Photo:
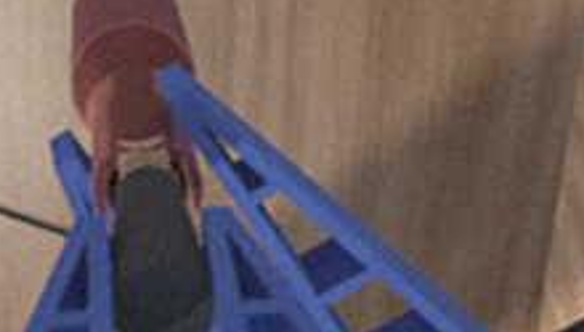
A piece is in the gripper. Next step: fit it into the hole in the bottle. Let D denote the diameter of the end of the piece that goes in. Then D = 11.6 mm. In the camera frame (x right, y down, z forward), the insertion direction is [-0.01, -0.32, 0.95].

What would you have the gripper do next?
It's lined up and straight, so push it straight in.
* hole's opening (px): (147, 191)
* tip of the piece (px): (148, 195)
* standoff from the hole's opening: 1.7 mm
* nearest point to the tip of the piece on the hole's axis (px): (148, 195)
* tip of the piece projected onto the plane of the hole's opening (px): (147, 191)
